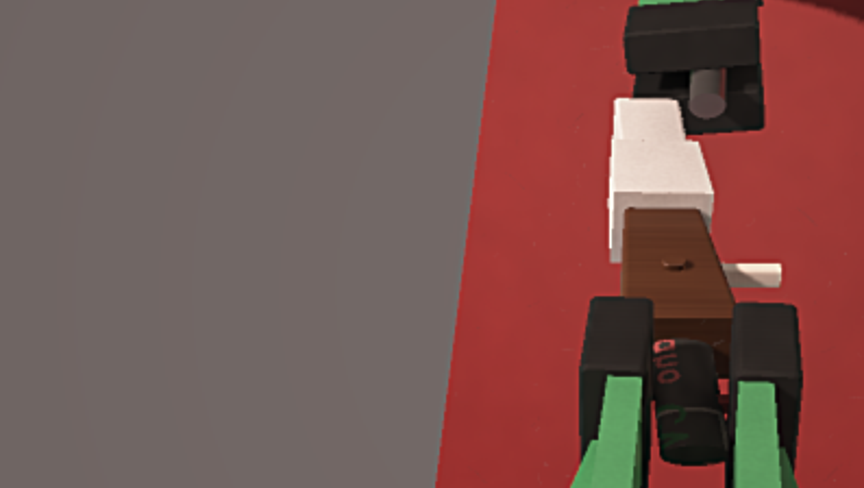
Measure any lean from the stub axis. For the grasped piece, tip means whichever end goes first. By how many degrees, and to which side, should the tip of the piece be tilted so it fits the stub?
7° to the right
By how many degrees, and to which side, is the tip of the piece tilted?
7° to the left
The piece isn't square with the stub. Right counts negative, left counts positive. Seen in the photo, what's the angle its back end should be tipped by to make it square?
7°
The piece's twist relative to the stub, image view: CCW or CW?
CW
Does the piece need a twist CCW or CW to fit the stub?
It needs a 10° twist CCW.
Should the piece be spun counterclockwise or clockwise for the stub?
Counterclockwise
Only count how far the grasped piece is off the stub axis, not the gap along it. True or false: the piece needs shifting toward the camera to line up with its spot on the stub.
True
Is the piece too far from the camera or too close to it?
Too far from the camera, by 1.3 mm.
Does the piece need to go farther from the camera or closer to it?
Closer to the camera, by 1.3 mm.
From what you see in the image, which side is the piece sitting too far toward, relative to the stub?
The left
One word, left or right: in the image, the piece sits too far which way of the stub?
left
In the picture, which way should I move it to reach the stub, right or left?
right
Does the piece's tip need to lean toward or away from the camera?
It needs to lean away from the camera.
